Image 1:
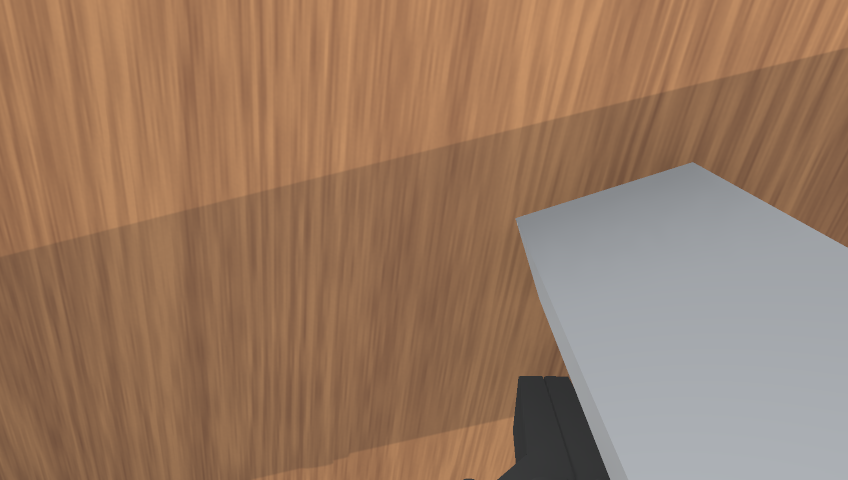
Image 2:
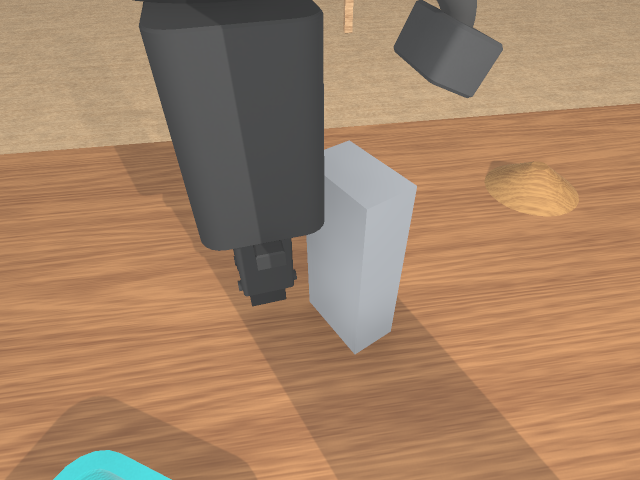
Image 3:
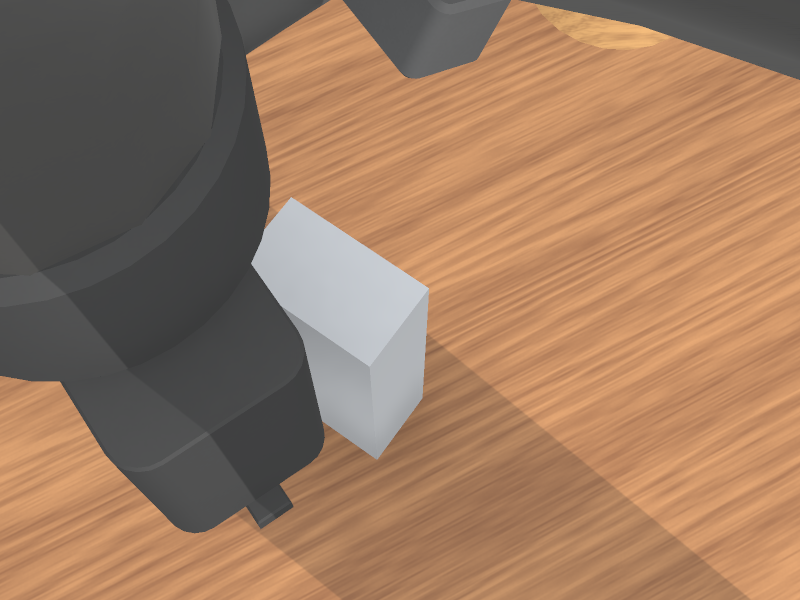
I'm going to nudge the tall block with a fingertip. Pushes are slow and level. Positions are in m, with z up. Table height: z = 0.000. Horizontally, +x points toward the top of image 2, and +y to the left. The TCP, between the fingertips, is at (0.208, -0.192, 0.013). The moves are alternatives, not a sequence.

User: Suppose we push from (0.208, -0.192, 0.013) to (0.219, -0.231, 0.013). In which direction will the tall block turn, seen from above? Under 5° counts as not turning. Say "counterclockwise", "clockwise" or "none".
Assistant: clockwise

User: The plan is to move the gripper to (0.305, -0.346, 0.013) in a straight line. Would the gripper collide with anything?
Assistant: Yes
